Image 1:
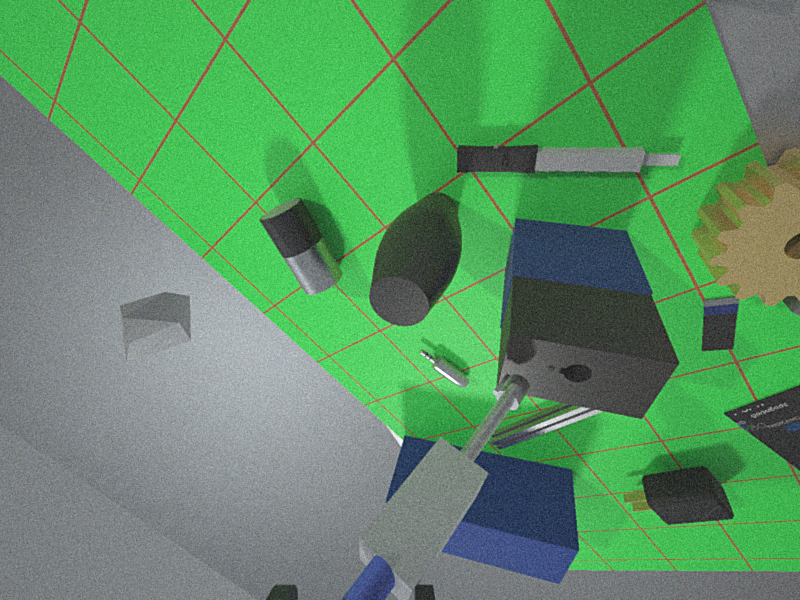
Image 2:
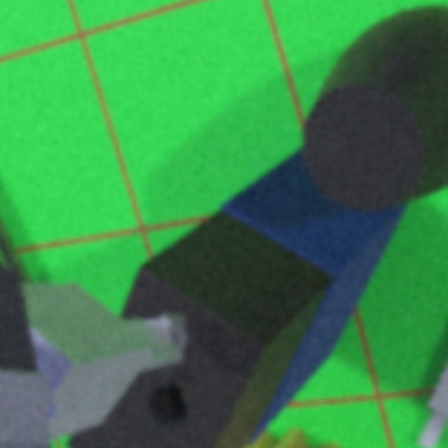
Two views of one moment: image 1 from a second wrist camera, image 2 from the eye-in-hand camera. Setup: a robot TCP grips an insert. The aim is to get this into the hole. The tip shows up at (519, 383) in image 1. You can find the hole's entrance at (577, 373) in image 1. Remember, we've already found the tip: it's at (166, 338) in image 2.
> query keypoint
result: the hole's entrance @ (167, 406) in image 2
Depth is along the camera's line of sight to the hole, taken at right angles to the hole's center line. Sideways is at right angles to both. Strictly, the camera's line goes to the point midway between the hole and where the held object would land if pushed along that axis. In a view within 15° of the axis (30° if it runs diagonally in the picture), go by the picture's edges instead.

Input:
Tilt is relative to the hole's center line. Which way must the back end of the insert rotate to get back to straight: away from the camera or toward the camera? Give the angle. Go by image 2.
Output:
Away from the camera, 23.0°
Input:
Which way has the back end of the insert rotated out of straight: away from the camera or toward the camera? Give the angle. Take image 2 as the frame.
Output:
Toward the camera, 23.0°
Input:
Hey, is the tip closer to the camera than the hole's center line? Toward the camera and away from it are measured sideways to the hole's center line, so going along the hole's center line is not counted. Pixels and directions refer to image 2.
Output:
Yes
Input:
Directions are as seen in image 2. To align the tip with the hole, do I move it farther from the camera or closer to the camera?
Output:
Farther
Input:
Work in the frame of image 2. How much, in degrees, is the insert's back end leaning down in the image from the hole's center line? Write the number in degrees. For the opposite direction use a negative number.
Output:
-7.9
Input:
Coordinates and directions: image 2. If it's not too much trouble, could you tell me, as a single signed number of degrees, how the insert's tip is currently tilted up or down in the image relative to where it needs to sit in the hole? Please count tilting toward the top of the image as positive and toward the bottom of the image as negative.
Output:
-7.9°
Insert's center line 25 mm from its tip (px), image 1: (482, 434)
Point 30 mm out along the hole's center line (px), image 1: (588, 455)
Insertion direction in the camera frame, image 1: [0.26, -0.60, 0.76]
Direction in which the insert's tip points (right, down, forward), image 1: [0.63, -0.48, 0.61]
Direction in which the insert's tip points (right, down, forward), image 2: [0.41, 0.19, 0.89]
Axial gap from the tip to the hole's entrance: 5 mm
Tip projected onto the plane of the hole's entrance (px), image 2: (180, 326)
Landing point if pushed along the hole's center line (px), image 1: (519, 371)
